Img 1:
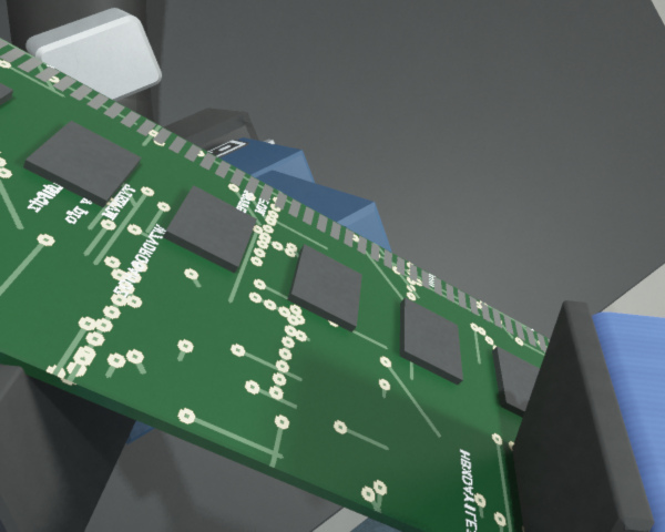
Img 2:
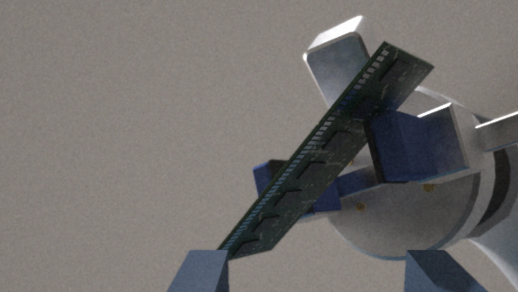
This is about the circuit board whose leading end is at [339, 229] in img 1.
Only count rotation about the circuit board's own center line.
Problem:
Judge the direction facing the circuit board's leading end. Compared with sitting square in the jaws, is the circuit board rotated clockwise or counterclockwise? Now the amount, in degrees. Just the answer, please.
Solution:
27° counterclockwise
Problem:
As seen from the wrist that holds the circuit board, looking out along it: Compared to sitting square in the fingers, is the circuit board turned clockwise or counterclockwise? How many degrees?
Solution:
27° clockwise
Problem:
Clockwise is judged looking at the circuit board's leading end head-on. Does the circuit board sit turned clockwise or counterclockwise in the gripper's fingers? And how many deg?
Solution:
27° counterclockwise
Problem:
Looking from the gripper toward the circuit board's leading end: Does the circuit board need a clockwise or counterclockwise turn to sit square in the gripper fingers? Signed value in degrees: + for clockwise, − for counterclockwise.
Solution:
-27
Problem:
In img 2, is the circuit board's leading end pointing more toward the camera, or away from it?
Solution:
toward
